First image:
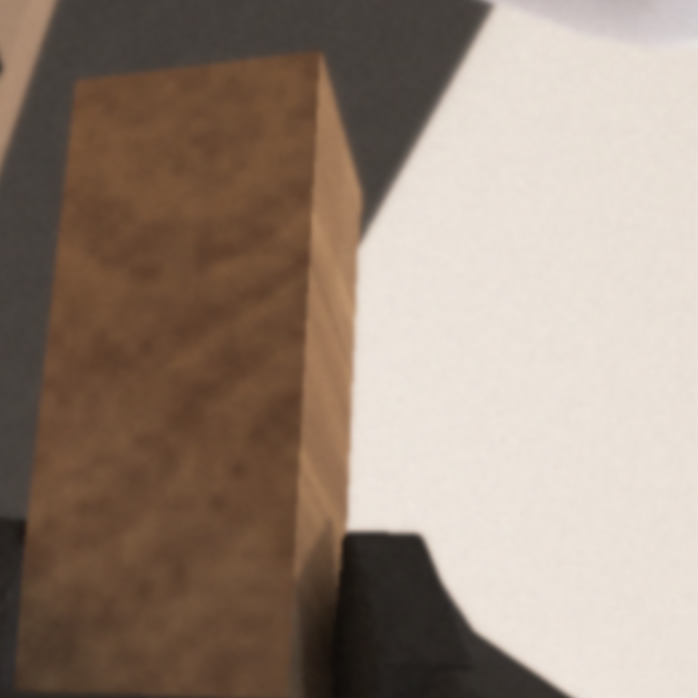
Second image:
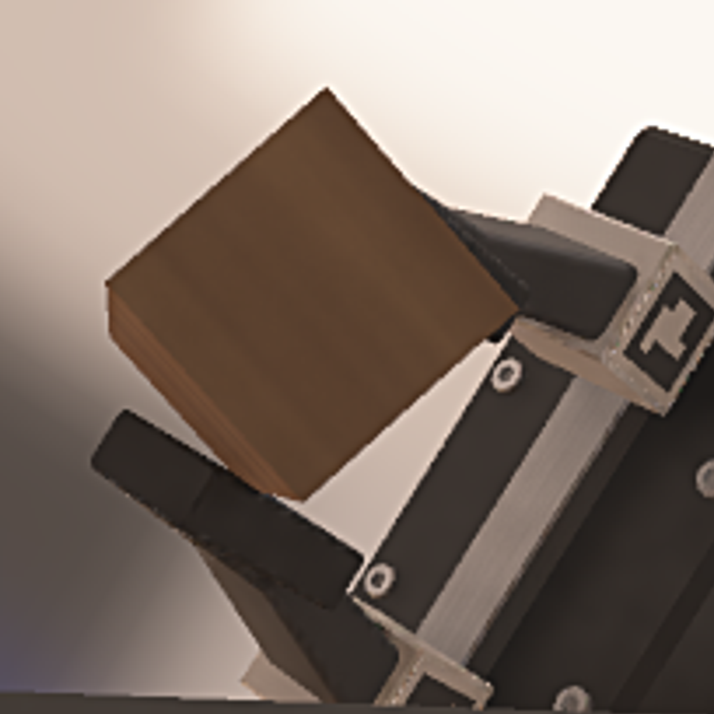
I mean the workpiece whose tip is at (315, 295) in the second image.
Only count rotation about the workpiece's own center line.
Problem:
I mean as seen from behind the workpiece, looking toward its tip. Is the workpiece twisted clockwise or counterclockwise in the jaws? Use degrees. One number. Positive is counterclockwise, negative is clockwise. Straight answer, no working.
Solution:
16
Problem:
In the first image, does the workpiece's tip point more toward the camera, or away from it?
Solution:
away
